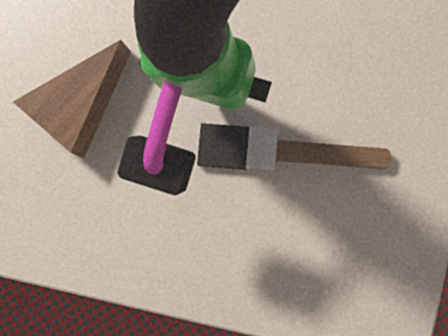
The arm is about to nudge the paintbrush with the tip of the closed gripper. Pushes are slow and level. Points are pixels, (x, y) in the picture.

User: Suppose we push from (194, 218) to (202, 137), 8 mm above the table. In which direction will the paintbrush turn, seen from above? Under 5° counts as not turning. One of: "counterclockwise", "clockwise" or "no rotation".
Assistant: clockwise
